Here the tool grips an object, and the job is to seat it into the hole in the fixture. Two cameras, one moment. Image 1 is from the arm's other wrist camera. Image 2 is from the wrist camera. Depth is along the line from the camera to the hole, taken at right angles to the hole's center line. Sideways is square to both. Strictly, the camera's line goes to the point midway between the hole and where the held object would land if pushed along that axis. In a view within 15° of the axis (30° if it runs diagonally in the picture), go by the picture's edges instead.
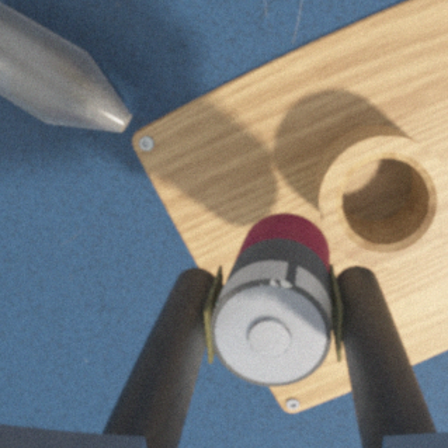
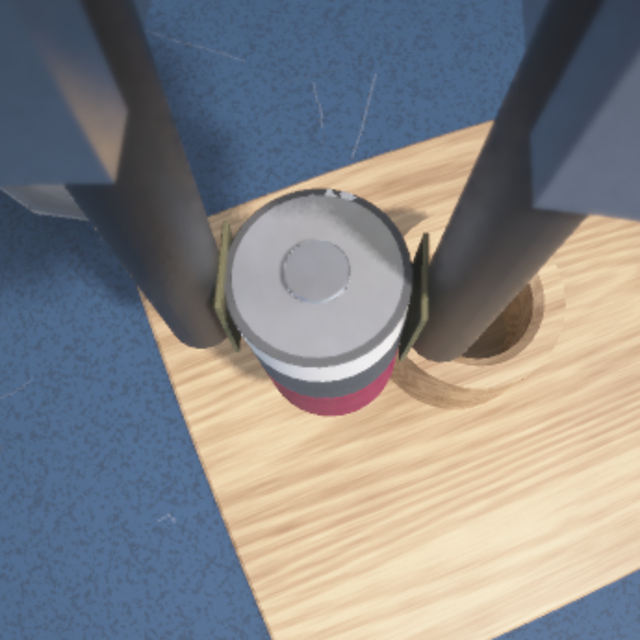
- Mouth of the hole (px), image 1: (387, 203)
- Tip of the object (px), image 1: (285, 254)
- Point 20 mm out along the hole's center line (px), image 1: (399, 223)
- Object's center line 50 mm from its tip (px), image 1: (270, 336)
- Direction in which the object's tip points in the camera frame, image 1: [0.03, -0.29, 0.96]
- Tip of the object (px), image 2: (330, 352)
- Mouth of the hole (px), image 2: (475, 295)
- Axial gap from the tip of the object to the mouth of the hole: 0.002 m
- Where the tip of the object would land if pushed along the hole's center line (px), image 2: (330, 354)
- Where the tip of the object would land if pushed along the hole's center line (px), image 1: (285, 252)
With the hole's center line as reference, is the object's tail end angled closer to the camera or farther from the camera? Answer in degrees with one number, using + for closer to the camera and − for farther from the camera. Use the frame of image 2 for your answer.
1
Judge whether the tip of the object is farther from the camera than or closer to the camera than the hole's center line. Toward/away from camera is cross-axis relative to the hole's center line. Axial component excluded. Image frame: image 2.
Closer
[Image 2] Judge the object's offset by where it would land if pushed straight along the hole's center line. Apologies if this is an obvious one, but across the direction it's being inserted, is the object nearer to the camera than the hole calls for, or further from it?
nearer
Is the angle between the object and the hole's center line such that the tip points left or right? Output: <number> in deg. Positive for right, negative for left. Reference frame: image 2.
2
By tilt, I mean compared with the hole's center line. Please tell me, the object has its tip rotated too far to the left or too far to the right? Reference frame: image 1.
Too far to the right.
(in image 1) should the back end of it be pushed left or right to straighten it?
right
